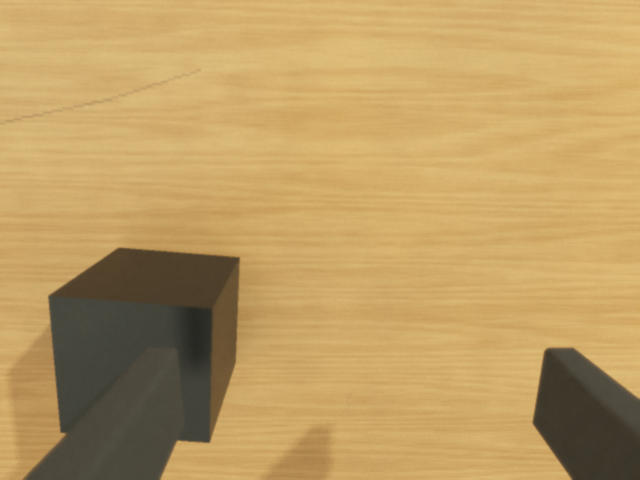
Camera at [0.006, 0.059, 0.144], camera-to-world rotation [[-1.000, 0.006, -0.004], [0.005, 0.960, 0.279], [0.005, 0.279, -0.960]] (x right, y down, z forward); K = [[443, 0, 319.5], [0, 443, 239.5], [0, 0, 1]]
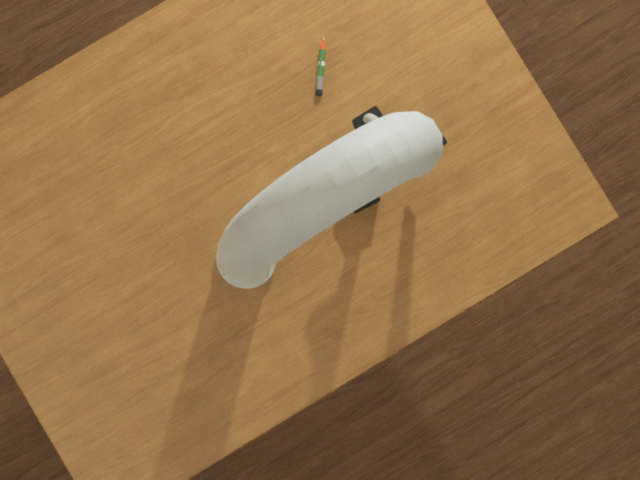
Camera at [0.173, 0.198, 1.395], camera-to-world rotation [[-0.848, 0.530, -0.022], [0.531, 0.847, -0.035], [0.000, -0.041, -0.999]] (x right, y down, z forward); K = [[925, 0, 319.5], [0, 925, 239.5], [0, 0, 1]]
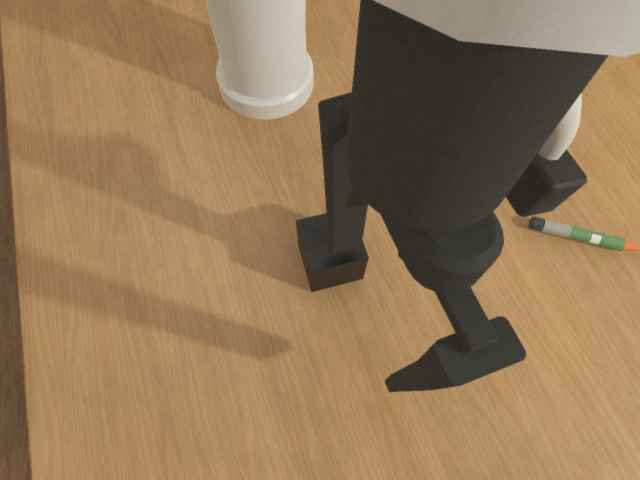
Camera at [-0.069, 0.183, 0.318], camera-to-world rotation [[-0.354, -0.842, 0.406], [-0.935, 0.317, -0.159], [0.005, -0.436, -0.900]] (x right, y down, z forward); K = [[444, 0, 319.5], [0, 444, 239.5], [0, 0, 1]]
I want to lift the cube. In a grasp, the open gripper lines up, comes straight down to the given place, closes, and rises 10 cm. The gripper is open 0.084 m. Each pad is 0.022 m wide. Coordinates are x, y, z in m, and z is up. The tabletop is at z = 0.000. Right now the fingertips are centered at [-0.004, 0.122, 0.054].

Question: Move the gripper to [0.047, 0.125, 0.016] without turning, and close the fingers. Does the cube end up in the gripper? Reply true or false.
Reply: true
